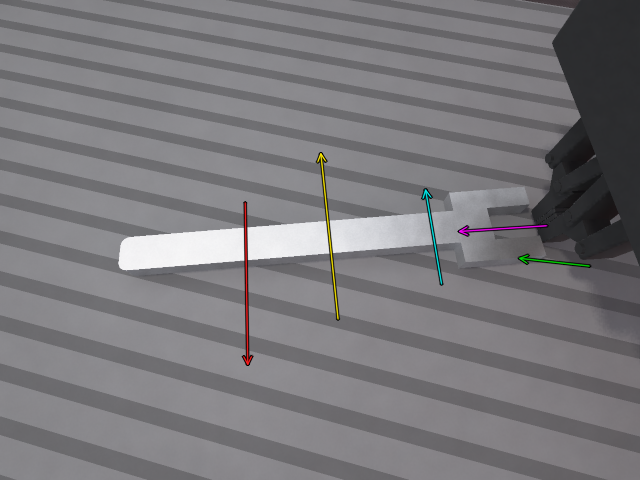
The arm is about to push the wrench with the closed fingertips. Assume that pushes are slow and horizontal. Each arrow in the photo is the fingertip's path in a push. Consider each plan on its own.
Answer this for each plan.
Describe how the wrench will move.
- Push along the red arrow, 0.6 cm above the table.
It slides, and turns counterclockwise by about 35° (seen from above).
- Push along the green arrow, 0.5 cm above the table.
It slides along with almost no turn.
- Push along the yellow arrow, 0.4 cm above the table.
It slides, and turns clockwise by about 35° (seen from above).
